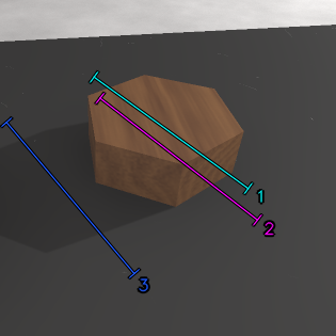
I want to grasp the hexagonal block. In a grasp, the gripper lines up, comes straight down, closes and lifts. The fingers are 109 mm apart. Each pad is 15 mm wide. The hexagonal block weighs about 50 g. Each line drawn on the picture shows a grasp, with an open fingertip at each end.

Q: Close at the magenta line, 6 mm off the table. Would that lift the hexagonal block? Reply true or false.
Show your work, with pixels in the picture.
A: Open fingertips: [100, 98] and [257, 219]
Way in: clear.
The fingers overlap it by 17 mm from their tips.
Width at the pads: 63 mm
Once gripped, the pads press on it head-on.
Weight: about 50 g
Center of mass: [158, 133], 1 mm horizontally from the middle of where it's gripped
The pads can hold that.
Answer: true
